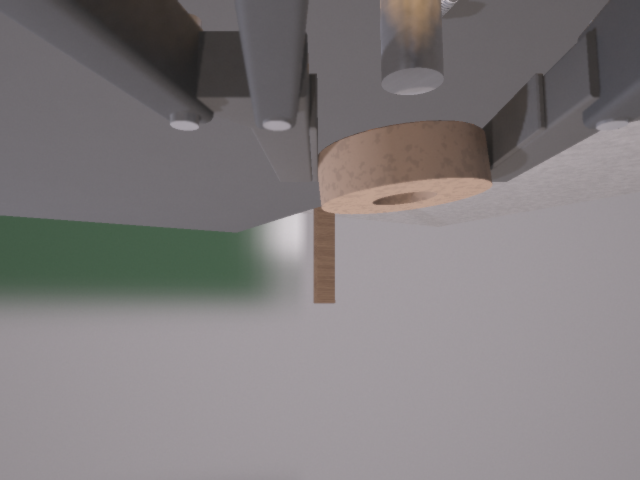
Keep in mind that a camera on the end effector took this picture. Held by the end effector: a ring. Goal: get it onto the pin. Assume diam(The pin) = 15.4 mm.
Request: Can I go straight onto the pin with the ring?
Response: Not yet. Tilt the ring's rear end 6° left and 2° closer to the camera, pivoting on its leading end. Shift the ring 4 mm right and 2 mm closer to the camera. Then guide it straight on.
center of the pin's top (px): (412, 82)
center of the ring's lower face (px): (398, 149)
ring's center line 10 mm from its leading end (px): (403, 188)
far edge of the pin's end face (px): (412, 94)
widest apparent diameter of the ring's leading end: 170 px
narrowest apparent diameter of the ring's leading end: 44 px
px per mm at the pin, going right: 4.1
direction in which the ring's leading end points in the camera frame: [-0.11, -0.99, 0.10]
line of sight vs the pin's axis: 65°
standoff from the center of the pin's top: 17 mm
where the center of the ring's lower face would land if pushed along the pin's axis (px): (397, 86)
